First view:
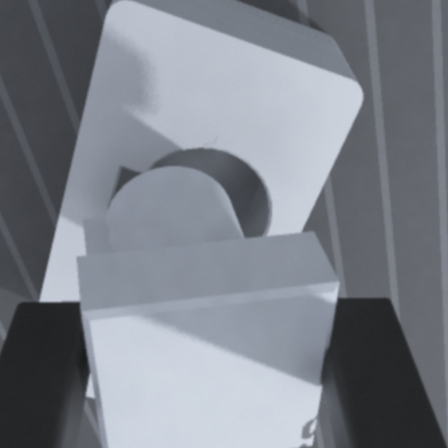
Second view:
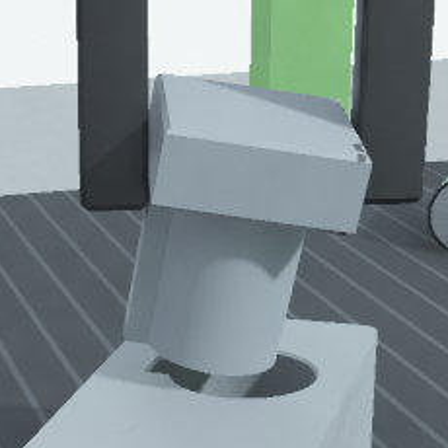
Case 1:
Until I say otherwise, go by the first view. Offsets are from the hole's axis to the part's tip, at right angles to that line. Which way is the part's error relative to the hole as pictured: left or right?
Left
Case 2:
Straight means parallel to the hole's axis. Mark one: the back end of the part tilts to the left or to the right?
right
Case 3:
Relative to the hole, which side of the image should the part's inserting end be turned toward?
Right
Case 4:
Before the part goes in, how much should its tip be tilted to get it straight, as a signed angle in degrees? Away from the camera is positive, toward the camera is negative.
+5°
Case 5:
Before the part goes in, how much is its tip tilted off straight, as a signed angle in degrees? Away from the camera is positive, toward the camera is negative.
-5°
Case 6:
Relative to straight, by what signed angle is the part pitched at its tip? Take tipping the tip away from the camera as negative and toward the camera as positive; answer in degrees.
+5°
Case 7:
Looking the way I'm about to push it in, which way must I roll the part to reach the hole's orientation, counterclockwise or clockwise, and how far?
Clockwise, 19°.
